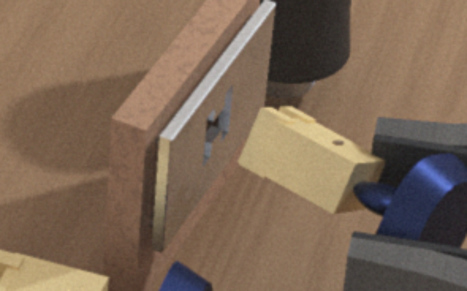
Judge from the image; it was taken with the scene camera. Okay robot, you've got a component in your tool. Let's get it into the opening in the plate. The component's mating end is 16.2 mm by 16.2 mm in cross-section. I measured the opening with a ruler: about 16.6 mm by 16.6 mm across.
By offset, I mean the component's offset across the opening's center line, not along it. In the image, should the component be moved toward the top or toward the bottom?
Bottom

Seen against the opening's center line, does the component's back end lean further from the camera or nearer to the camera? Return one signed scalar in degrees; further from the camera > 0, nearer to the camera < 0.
-9

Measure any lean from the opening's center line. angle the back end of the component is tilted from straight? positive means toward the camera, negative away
+9°

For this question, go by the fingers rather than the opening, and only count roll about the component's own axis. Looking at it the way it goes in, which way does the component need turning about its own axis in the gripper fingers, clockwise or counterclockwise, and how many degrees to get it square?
29° counterclockwise

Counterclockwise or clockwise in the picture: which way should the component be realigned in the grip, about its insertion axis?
counterclockwise

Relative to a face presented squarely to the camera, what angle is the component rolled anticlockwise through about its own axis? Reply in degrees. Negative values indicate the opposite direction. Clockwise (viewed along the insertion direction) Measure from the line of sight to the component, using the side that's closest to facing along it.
14

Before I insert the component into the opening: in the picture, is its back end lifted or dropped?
Dropped

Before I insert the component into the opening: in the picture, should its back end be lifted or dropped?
Lifted

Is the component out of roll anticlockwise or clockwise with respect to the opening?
Clockwise

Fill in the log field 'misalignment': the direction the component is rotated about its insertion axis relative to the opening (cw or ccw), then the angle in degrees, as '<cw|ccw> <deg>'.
cw 30

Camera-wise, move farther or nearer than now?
Farther

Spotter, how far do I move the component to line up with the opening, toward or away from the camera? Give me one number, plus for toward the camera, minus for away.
-3.0 mm

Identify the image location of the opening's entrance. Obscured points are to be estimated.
x=217, y=125

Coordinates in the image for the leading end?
x=262, y=133

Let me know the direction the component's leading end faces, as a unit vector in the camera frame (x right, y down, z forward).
[-0.80, -0.47, 0.38]

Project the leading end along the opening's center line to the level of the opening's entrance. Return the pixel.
x=217, y=118

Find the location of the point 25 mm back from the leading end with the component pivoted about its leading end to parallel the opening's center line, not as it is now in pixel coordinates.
x=351, y=164

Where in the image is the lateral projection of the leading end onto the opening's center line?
x=263, y=141

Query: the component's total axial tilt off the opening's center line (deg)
12
